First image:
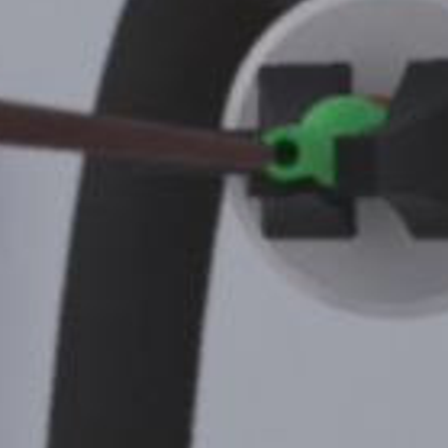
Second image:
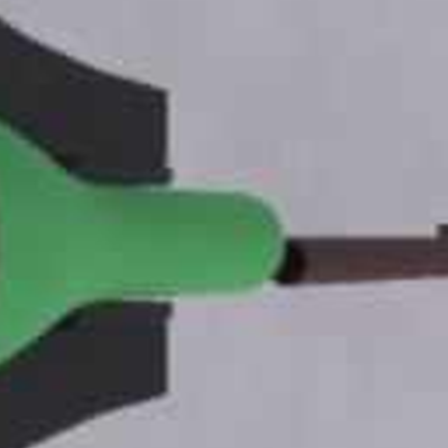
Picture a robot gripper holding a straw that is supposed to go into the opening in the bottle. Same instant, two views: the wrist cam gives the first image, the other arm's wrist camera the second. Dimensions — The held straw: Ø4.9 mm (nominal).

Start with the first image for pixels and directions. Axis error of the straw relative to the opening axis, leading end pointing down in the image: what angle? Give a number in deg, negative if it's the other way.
4

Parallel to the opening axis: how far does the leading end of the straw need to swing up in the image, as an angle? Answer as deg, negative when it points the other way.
4
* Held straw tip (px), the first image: [259, 154]
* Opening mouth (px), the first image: [285, 153]
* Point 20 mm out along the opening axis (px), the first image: [259, 158]
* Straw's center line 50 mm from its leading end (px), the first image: [180, 144]
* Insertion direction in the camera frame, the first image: [0.34, 0.00, 0.94]
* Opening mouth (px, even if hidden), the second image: [239, 242]
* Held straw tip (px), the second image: [285, 261]
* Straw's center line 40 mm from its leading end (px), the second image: [427, 257]
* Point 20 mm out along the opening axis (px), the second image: [313, 242]
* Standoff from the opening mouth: 11.4 mm
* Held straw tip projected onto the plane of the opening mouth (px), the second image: [242, 263]
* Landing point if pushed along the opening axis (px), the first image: [274, 152]
